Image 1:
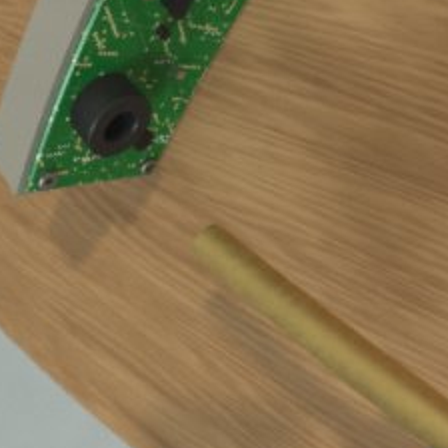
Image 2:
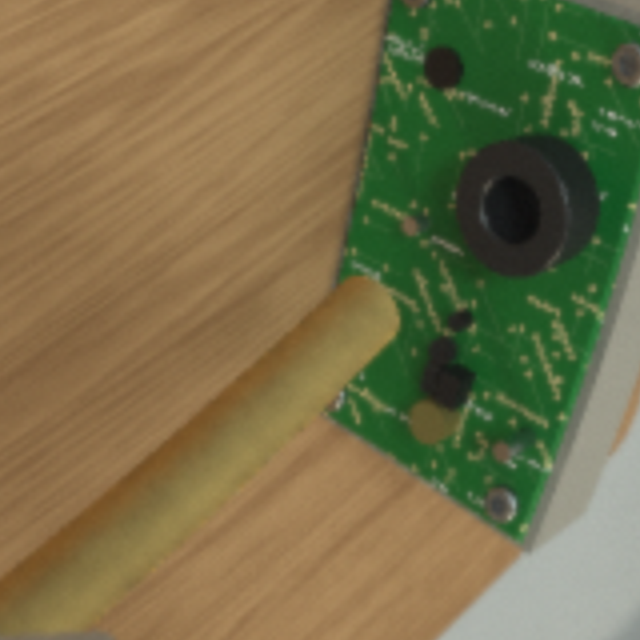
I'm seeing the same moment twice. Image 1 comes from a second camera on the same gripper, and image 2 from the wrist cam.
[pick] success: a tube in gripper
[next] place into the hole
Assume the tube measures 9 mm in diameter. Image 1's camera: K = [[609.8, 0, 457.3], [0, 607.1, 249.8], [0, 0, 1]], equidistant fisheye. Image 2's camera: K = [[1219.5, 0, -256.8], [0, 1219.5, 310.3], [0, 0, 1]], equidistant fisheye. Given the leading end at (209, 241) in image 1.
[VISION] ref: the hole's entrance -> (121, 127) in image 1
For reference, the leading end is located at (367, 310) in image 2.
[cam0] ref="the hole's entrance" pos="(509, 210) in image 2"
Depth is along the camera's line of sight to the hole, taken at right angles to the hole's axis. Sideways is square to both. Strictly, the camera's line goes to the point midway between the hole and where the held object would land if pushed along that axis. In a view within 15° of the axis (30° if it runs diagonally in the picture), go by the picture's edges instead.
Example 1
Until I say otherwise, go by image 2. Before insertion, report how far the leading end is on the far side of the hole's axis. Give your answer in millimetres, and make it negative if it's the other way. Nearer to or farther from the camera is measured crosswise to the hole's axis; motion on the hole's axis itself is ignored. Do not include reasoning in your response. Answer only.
-3
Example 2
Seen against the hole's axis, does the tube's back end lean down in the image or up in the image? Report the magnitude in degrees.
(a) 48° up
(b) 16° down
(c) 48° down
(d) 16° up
b
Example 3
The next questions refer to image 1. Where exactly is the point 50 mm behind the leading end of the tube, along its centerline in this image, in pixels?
(375, 375)
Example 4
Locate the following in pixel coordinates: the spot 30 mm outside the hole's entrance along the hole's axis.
(184, 202)
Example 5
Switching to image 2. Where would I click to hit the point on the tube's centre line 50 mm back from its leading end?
(95, 560)
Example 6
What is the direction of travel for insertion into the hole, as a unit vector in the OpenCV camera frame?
[0.89, -0.21, 0.40]
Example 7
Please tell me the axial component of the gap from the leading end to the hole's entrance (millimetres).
45 mm
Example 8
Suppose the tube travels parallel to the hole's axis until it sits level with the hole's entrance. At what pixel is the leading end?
(540, 244)
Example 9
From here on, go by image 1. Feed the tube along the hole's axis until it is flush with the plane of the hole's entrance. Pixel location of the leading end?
(106, 120)
